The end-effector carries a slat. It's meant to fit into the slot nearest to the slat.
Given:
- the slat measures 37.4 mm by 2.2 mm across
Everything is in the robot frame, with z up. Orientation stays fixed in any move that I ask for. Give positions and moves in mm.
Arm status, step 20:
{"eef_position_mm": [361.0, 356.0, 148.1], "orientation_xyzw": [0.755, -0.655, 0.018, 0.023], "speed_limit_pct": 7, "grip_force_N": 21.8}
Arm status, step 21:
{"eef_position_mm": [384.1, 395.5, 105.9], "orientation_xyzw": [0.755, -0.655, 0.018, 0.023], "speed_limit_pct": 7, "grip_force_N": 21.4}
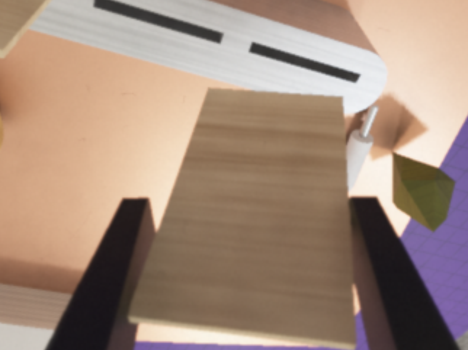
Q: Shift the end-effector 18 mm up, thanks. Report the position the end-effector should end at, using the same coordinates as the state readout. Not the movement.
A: [384.1, 395.5, 123.9]
